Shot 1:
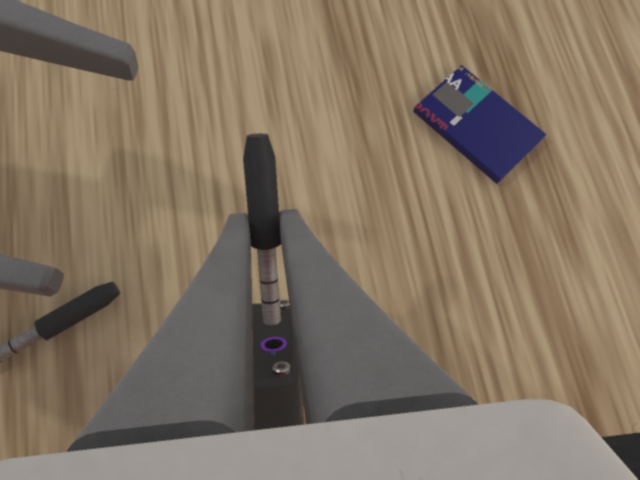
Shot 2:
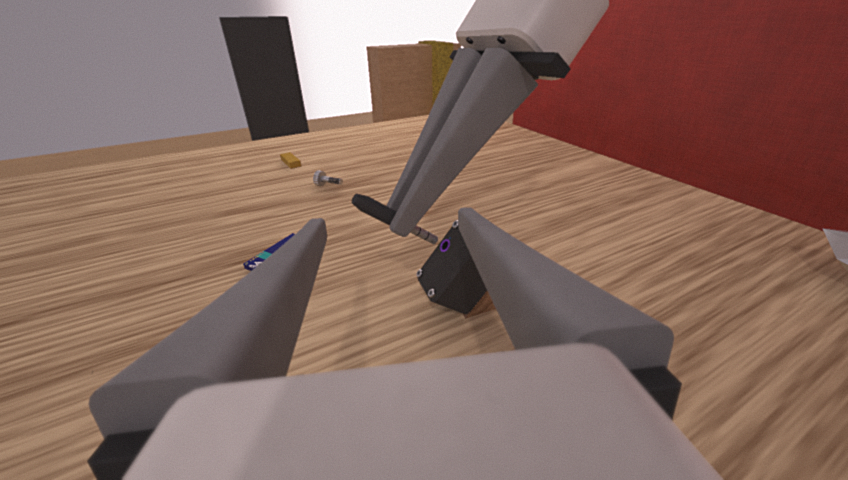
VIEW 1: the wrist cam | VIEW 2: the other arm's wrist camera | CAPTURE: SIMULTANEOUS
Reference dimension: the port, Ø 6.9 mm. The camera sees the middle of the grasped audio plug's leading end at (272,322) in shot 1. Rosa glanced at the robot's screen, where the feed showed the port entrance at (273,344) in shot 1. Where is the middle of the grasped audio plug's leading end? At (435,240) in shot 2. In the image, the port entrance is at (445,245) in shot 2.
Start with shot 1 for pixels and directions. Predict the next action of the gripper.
It's lined up and straight, so guide it straight in.
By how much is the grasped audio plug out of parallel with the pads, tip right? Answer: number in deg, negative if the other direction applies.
0
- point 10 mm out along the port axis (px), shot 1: (271,319)
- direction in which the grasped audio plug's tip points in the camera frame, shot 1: [0.04, 0.93, 0.36]
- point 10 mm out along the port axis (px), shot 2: (434,240)
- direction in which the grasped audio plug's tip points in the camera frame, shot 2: [0.73, 0.39, 0.57]
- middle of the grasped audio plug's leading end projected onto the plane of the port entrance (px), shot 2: (445,245)
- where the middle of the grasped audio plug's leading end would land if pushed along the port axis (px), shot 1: (274,344)
